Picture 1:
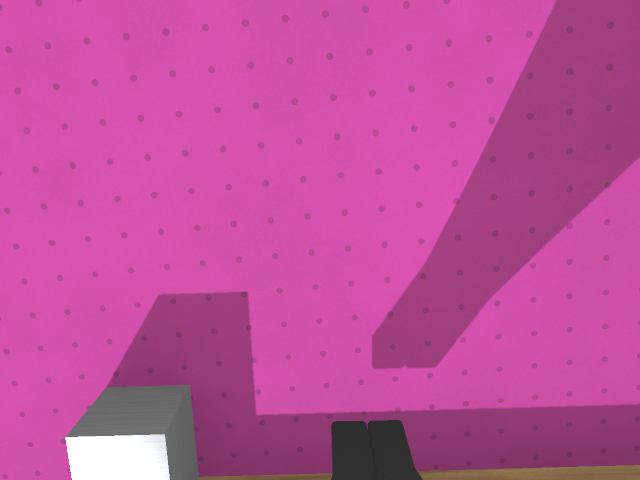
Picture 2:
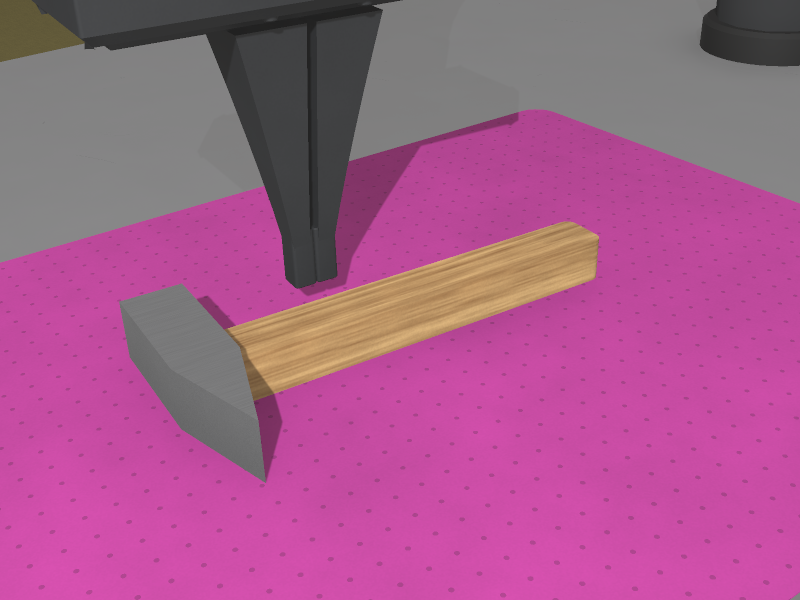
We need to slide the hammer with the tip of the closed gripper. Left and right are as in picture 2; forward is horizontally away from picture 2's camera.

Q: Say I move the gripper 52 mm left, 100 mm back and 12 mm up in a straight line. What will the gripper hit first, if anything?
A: The hammer
